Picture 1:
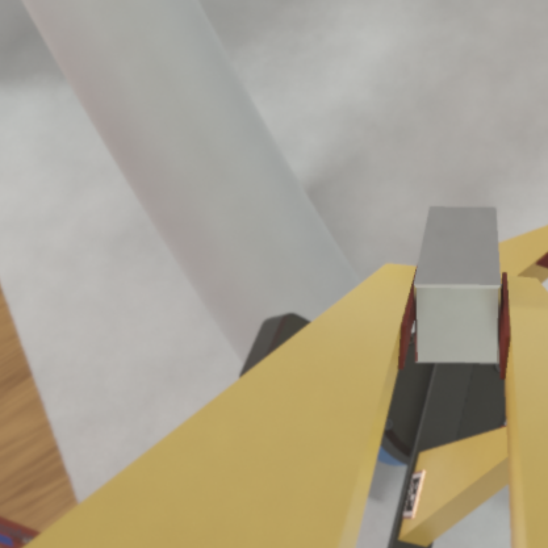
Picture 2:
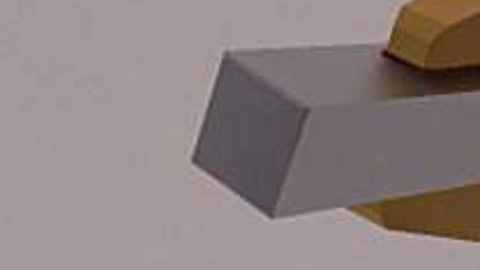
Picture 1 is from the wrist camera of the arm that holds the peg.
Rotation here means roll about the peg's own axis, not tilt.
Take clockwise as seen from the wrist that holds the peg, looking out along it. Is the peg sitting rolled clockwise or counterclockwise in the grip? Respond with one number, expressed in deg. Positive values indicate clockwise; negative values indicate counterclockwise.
-5
